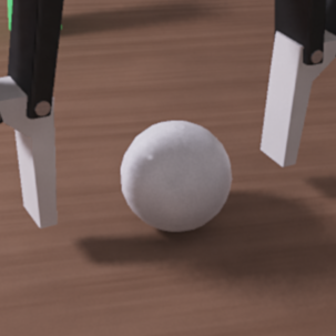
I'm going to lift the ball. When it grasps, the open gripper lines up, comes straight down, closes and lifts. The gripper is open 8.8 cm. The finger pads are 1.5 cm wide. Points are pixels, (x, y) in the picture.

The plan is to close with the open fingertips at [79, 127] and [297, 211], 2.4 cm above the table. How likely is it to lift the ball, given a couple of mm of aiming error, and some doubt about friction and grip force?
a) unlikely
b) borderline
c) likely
b
